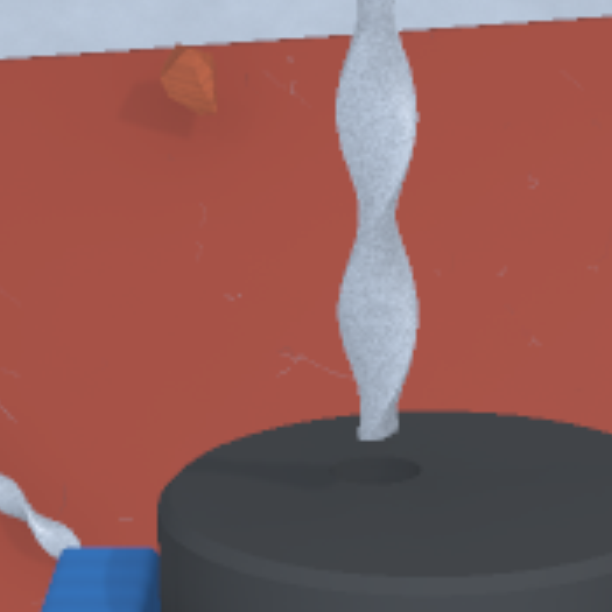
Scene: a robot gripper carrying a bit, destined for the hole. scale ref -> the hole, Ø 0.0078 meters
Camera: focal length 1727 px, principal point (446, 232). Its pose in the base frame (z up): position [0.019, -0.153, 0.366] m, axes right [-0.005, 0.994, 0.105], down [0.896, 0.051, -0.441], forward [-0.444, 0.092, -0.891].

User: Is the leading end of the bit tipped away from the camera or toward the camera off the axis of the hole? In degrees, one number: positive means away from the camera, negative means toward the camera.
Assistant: 0
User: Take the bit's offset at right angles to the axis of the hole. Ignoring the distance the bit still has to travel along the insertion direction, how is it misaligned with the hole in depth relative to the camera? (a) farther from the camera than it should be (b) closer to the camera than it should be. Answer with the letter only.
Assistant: b
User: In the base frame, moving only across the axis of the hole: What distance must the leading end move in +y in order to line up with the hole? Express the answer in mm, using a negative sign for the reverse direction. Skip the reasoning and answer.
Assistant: -0.1
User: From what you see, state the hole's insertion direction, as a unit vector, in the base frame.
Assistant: [0.81, 0.07, -0.59]
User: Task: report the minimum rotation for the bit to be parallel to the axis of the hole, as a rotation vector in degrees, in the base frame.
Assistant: [0, 0, 0]
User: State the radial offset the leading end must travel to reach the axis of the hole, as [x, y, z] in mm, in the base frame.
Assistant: [-2.1, -0.1, -3.0]
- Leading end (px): (378, 430)
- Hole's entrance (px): (375, 469)
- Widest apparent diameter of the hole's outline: 92 px
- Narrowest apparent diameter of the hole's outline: 28 px
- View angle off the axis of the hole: 72 deg
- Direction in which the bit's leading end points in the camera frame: [0.00, 0.98, 0.17]
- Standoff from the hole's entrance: 4.6 mm
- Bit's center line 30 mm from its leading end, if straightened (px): (376, 63)
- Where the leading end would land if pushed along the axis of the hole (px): (379, 483)
